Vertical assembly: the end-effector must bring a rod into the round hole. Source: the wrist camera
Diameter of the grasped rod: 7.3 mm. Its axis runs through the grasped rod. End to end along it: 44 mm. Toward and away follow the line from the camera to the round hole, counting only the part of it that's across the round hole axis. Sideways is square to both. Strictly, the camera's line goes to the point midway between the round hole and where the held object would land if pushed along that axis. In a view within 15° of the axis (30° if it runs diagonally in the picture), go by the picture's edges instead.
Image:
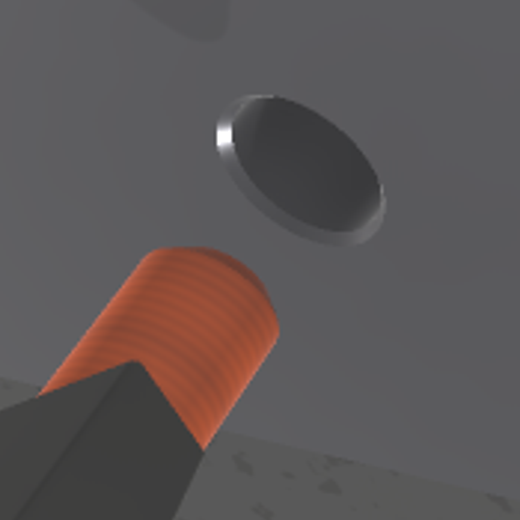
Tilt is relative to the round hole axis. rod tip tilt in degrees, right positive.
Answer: -5
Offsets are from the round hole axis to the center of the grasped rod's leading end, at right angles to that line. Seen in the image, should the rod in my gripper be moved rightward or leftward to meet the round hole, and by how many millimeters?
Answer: Leftward, 1 mm
